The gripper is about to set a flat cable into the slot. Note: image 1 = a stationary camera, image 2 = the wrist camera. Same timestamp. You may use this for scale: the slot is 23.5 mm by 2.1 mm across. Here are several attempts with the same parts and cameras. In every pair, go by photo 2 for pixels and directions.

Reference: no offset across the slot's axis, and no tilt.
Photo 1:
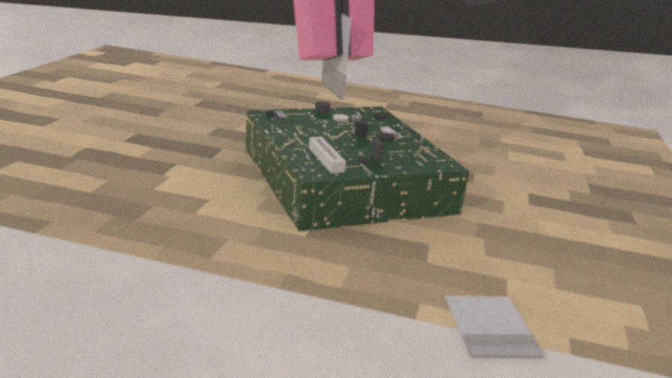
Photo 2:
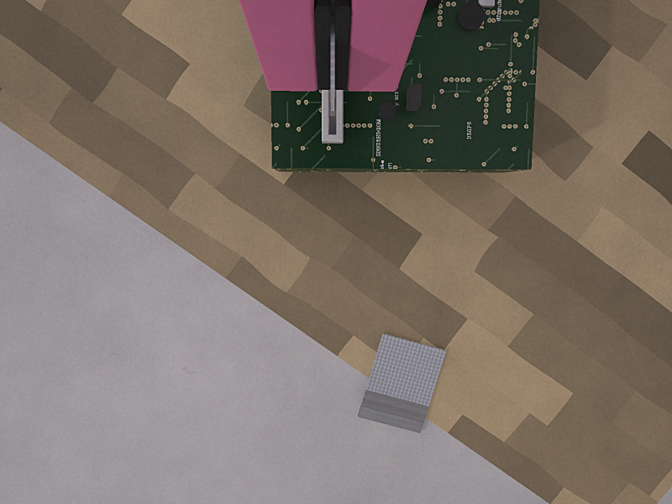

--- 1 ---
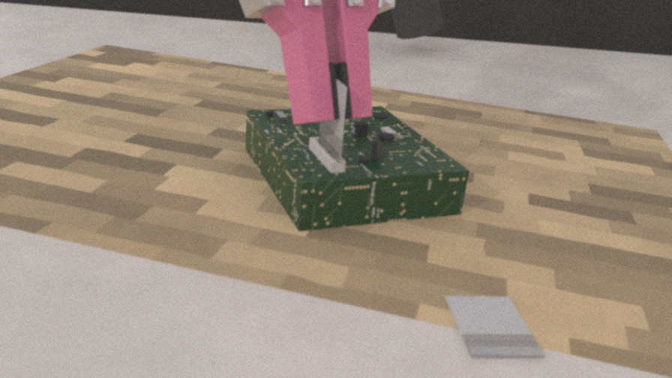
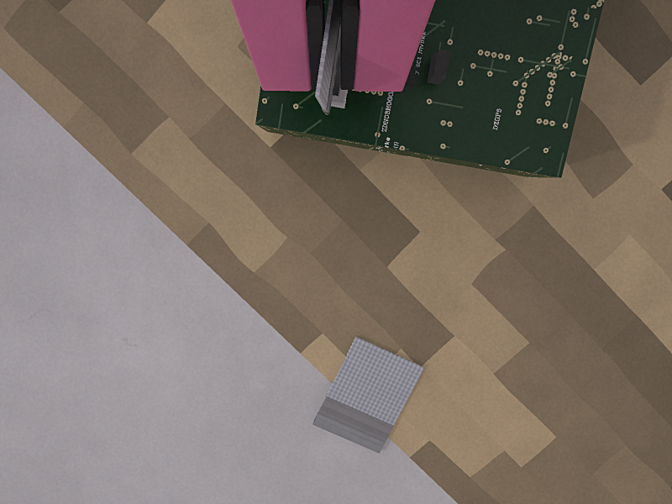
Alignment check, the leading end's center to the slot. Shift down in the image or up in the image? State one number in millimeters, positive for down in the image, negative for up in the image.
-5
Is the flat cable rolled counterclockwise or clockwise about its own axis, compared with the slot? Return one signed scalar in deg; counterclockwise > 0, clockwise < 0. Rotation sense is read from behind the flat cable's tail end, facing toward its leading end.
0
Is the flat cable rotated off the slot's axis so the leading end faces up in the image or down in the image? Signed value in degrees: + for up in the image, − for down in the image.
2
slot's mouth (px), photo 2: [342, 39]

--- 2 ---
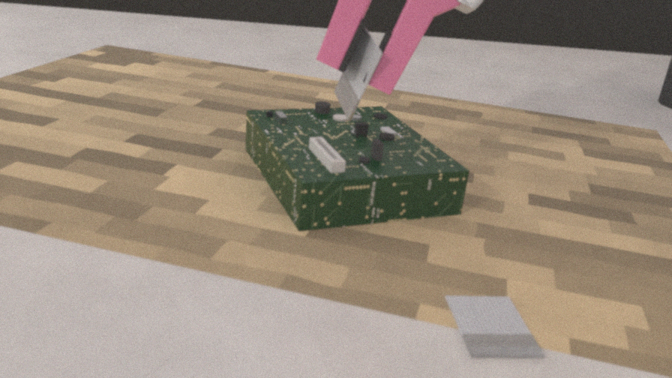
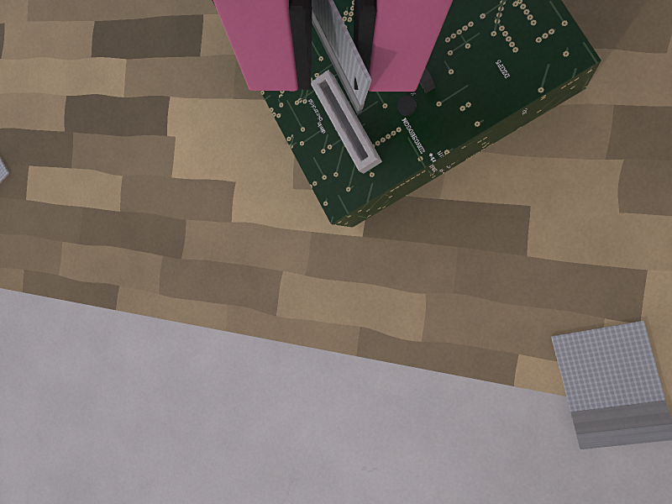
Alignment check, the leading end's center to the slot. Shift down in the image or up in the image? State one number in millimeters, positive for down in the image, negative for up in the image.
7
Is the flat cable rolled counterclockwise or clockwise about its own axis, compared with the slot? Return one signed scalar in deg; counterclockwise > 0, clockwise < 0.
-3
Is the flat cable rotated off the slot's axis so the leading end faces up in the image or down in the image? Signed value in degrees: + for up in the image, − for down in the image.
6
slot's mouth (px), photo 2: [342, 119]

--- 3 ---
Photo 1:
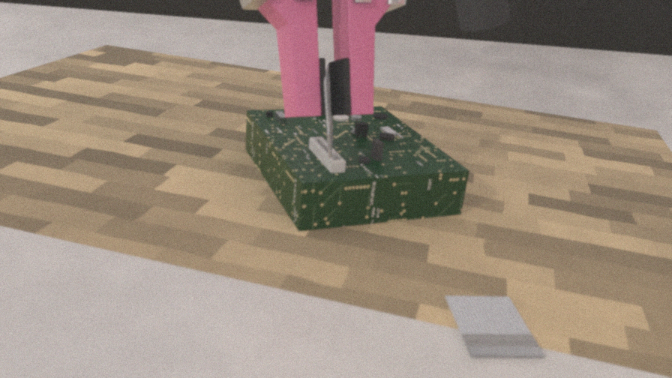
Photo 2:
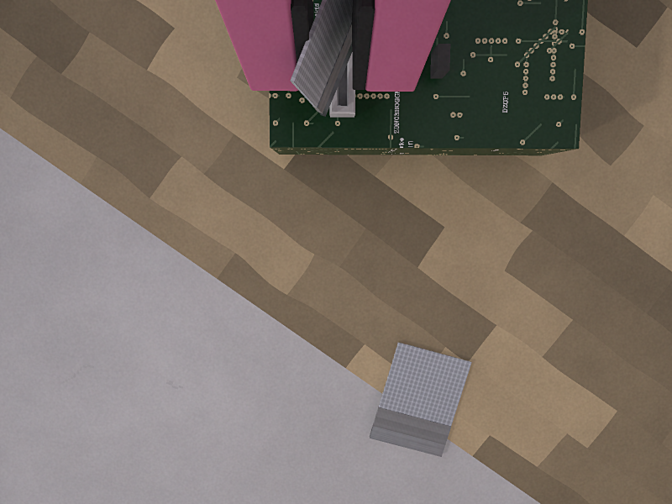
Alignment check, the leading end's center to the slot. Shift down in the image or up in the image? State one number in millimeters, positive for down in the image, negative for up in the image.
-4
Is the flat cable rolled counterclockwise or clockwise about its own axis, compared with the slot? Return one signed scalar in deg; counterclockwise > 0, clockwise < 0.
-23
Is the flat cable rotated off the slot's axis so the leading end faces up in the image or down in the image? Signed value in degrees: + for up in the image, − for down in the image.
-1
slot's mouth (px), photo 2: [342, 51]
